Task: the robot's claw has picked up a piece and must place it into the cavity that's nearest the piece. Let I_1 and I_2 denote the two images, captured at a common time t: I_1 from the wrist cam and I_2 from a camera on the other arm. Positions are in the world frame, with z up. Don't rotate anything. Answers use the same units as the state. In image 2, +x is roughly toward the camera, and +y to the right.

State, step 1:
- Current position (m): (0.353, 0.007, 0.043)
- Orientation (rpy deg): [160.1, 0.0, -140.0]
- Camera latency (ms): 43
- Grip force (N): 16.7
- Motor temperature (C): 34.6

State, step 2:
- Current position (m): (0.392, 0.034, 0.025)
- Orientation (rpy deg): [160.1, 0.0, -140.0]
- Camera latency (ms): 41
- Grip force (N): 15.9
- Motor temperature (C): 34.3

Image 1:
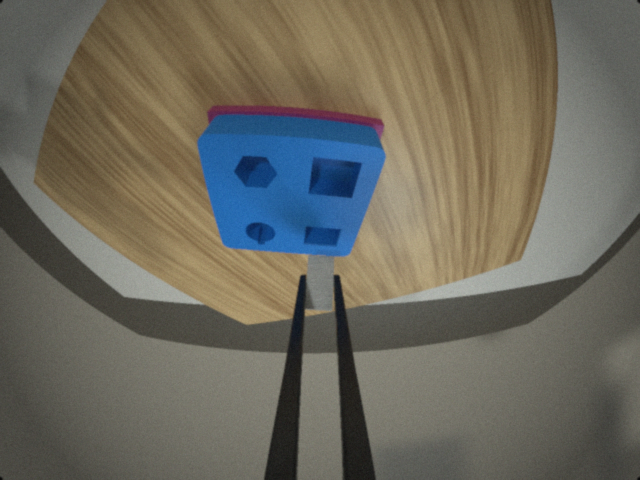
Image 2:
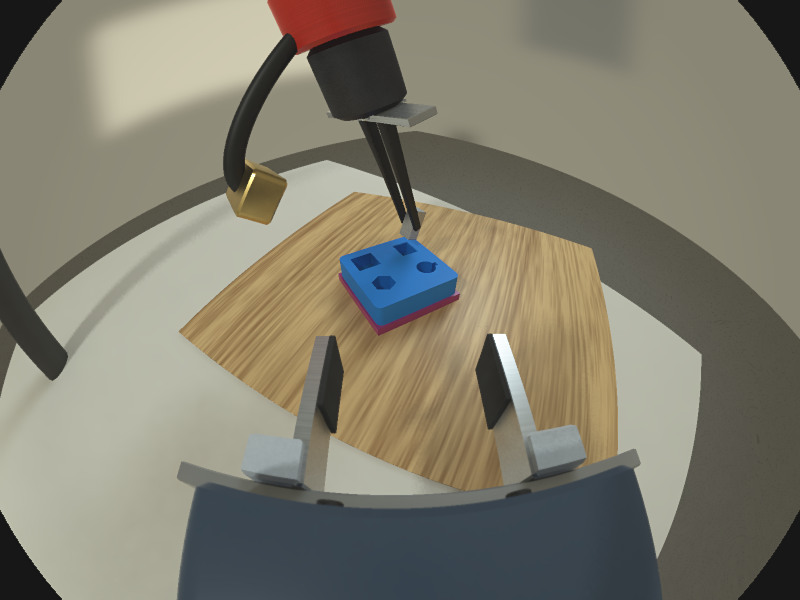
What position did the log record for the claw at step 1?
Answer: (0.353, 0.007, 0.043)
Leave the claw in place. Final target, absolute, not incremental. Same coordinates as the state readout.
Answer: (0.392, 0.034, 0.025)
